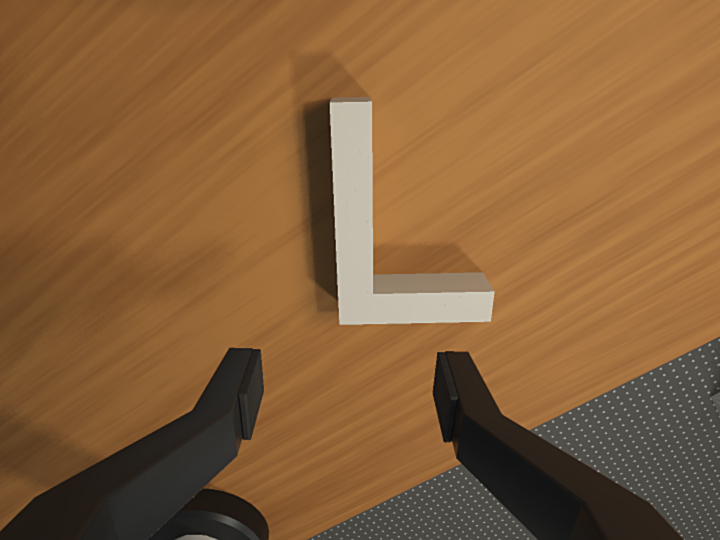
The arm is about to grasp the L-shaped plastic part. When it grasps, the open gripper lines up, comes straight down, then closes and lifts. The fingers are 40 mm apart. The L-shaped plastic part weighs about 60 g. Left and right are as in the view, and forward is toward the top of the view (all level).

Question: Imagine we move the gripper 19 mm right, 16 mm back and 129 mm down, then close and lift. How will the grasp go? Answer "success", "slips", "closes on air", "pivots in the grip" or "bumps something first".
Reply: bumps something first

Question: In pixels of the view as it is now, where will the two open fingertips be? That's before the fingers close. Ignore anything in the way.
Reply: [350, 235] and [429, 237]

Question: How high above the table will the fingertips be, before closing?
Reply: 9 mm
